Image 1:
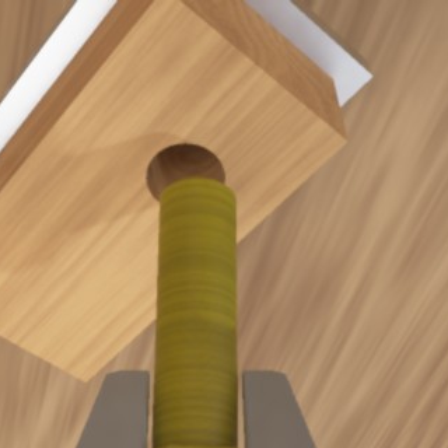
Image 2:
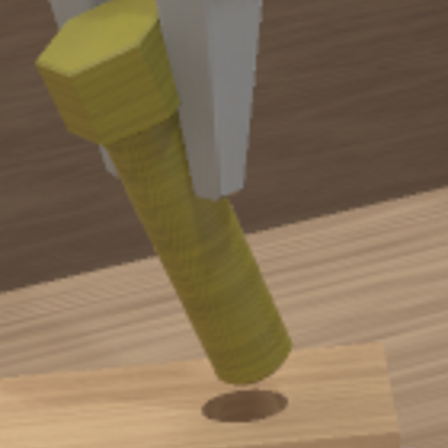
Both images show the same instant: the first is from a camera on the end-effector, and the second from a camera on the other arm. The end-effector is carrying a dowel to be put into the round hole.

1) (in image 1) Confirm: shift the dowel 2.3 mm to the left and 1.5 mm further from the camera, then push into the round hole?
No. Swing the dowel's tail end 22° nearer to the camera, pivoting on its leading end. Then make that move, and slide it straight in.
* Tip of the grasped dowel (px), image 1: [198, 195]
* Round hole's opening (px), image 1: [185, 178]
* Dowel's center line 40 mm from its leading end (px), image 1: [195, 403]
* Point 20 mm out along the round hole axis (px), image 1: [184, 243]
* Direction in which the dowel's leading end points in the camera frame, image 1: [0.01, -0.92, 0.39]
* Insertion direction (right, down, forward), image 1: [0.00, -0.72, 0.70]
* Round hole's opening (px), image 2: [244, 405]
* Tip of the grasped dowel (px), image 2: [256, 363]
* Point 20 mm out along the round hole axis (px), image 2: [234, 291]
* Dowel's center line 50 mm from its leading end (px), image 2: [135, 106]
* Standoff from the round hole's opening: 7.6 mm
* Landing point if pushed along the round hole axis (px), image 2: [259, 406]
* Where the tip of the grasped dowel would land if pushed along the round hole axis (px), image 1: [197, 171]
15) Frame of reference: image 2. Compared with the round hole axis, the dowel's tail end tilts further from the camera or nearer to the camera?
Nearer
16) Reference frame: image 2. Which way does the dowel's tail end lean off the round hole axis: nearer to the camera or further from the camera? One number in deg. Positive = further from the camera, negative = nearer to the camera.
-13
